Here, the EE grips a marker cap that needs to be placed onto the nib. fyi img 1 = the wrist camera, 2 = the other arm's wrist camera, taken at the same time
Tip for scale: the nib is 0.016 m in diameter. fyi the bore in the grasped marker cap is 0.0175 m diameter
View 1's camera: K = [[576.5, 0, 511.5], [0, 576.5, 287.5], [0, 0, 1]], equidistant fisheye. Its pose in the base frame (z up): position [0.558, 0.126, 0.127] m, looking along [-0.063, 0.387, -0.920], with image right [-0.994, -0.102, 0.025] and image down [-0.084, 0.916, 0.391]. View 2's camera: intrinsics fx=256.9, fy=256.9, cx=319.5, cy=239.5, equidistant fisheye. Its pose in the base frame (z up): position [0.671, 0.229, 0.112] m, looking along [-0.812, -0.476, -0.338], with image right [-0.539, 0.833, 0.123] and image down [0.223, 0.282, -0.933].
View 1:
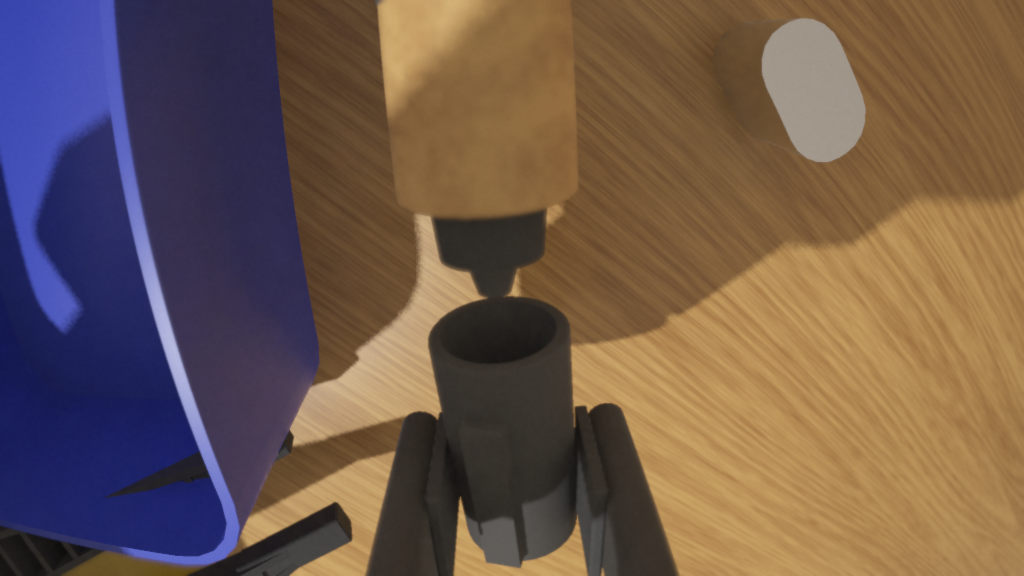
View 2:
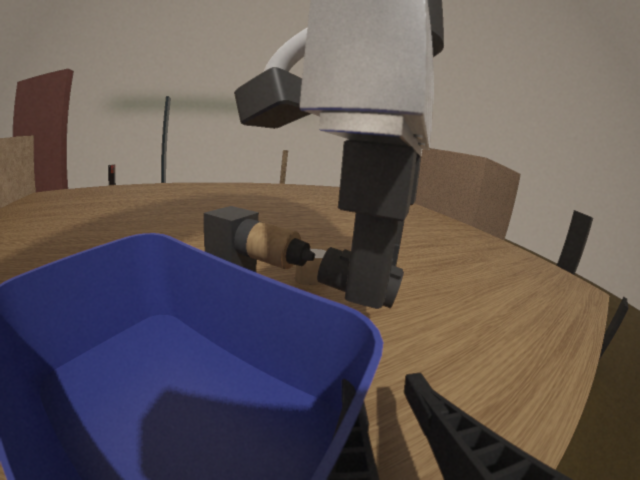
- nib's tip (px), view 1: (494, 291)
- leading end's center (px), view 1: (498, 330)
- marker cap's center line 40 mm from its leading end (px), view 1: (520, 505)
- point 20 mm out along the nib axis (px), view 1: (504, 408)
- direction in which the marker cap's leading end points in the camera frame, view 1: [-0.09, -0.88, -0.47]
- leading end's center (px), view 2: (324, 264)
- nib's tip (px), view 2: (313, 257)
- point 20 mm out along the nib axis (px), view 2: (346, 266)
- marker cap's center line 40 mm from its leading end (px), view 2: (391, 288)
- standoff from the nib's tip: 7.5 mm
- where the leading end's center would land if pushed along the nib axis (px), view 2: (313, 261)
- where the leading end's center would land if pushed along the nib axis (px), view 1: (494, 284)
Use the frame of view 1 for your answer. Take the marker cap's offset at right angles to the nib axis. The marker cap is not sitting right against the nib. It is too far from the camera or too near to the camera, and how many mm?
Too far from the camera, by 2.5 mm.
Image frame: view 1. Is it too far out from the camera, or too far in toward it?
Too far out from the camera, 2.5 mm.
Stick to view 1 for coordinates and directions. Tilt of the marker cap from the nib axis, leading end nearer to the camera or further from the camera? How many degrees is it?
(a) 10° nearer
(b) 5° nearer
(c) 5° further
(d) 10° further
b
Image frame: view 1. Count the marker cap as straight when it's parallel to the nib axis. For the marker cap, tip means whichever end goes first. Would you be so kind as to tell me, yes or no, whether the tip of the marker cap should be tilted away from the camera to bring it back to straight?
Yes
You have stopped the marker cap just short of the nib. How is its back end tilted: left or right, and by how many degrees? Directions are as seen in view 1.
Right, 2°
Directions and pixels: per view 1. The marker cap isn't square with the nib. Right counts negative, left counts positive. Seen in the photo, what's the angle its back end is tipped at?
-2°
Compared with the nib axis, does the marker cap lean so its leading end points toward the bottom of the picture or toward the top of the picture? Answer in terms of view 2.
up
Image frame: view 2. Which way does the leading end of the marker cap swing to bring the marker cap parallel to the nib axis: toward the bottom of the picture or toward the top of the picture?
down
